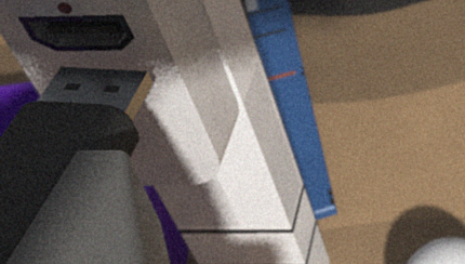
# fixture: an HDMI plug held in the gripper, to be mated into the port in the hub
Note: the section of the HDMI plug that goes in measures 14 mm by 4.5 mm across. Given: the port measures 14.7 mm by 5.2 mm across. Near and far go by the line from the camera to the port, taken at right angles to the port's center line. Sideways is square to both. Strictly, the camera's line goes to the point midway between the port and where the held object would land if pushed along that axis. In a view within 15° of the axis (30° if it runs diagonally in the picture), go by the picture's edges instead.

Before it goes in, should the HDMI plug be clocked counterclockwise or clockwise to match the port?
counterclockwise

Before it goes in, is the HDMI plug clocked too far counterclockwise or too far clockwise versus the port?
clockwise

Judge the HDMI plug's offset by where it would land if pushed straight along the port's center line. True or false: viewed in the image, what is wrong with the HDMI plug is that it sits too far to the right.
True

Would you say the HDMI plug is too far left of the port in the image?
No

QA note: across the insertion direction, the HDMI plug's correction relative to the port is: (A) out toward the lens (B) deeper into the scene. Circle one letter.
A

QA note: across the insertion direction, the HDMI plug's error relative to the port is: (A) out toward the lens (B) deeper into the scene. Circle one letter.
B

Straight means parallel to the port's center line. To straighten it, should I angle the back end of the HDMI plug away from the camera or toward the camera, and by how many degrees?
Toward the camera, 3 degrees

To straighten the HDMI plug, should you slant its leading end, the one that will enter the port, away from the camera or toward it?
away

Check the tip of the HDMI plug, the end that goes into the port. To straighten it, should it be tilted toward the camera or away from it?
Away from it
